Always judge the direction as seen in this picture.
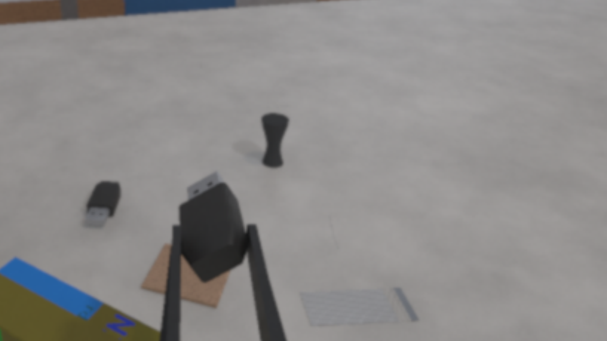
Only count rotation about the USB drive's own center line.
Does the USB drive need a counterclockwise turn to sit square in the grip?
no
